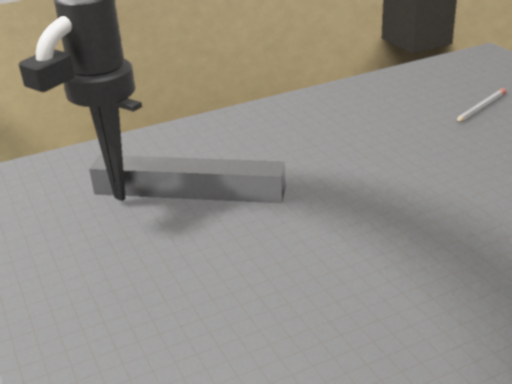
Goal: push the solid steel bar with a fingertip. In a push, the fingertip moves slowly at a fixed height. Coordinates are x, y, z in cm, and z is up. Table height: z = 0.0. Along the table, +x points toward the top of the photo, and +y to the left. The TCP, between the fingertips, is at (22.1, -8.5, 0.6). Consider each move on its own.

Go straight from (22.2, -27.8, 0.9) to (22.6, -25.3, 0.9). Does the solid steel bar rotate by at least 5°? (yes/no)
no

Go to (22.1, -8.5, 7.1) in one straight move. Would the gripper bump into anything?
No.

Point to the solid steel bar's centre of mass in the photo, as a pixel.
(188, 178)
